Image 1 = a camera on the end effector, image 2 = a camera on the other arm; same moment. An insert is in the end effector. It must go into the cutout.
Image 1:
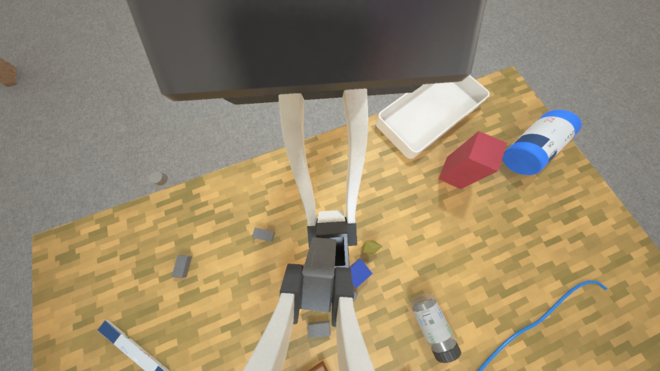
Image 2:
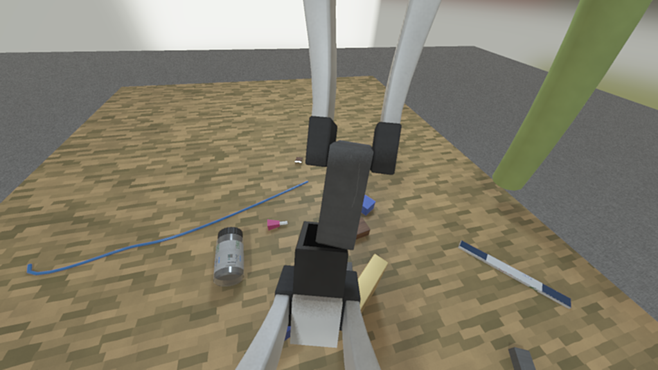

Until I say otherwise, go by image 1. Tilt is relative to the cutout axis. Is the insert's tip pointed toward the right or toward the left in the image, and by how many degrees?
Toward the right, 3°

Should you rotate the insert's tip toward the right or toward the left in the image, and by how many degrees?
Toward the left, 3°

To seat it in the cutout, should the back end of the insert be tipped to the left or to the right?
right

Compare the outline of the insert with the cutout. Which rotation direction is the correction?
Counterclockwise

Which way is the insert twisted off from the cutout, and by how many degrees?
Clockwise, 8°

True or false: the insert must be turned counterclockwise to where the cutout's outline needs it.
True

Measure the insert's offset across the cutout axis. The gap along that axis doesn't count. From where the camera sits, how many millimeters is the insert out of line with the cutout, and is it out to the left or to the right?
5.1 mm, to the left

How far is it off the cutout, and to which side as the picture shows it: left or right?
5.1 mm to the left

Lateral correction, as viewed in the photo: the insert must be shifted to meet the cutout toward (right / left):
Right
